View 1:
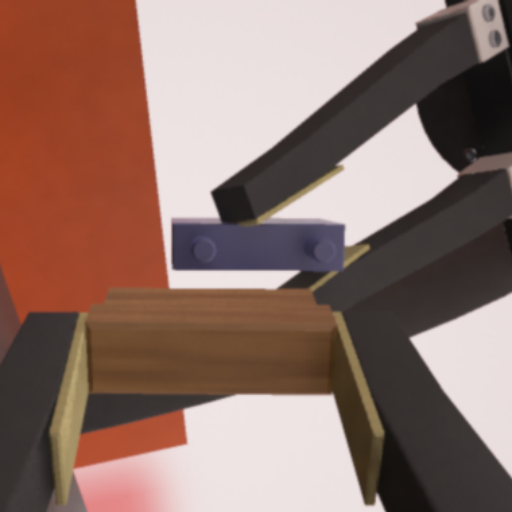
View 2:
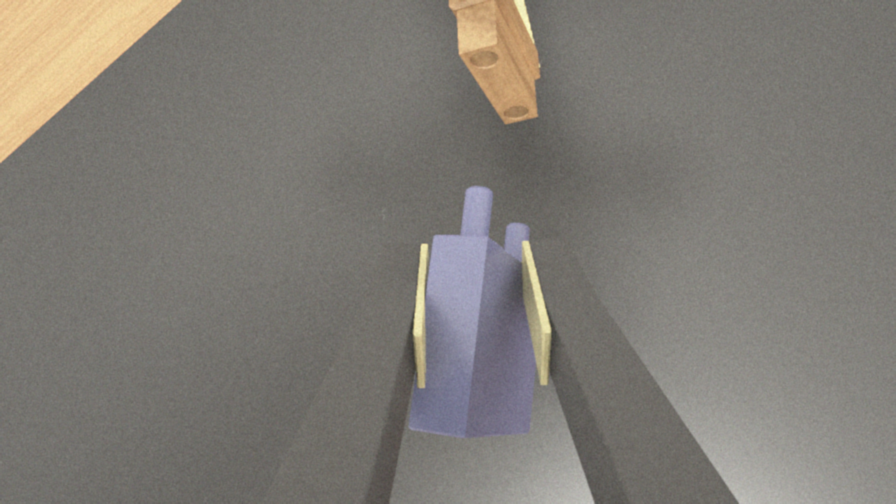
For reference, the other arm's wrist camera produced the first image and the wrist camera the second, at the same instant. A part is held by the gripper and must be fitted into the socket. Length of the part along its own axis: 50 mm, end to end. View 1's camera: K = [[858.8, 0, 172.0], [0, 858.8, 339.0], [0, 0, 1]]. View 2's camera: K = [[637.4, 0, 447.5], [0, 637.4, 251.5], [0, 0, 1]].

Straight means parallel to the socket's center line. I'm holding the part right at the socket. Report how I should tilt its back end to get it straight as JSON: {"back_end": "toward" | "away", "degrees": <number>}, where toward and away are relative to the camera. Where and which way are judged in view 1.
{"back_end": "toward", "degrees": 10}

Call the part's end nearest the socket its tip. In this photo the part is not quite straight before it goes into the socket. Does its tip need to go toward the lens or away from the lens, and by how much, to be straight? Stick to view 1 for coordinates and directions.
Away from the lens, 10°

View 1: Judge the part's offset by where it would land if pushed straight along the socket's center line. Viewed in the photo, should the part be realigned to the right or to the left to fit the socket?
Left

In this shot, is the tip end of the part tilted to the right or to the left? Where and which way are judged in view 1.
It's tilted to the right.
